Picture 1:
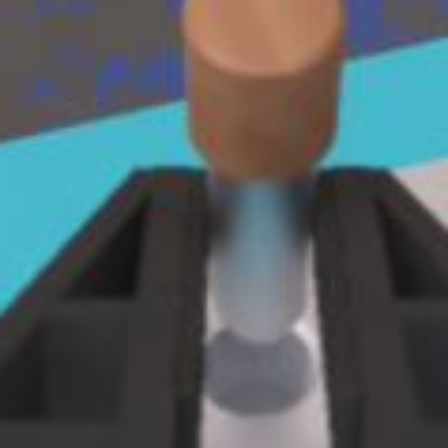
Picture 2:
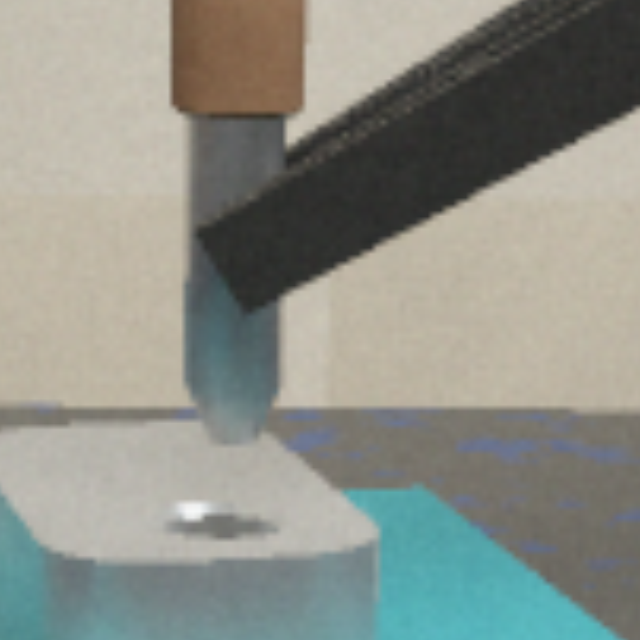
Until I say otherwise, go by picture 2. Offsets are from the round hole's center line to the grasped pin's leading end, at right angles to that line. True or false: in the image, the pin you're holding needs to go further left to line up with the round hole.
True
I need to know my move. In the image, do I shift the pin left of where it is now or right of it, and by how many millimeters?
Left of it, 0.9 mm
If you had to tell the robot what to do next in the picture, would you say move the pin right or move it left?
I'd say move it left.
